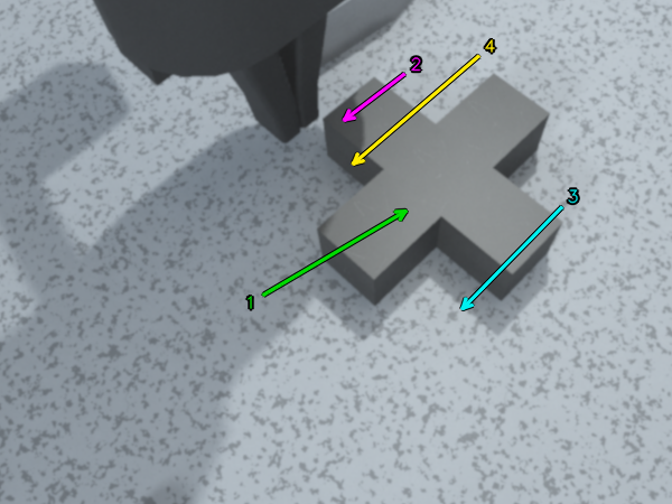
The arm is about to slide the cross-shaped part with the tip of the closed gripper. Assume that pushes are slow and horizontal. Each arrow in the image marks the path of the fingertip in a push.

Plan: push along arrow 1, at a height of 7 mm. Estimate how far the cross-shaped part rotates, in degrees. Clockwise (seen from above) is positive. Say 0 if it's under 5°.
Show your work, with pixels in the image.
The push goes from [263, 294] to [405, 211].
In the image, it goes mostly right.
The center of mass is at [436, 186]. Projected to the push's height, it's at [435, 193].
The push's line passes through the center of mass.
Pushing right, through the center of mass, slides it with almost no turn.
Answer: 0
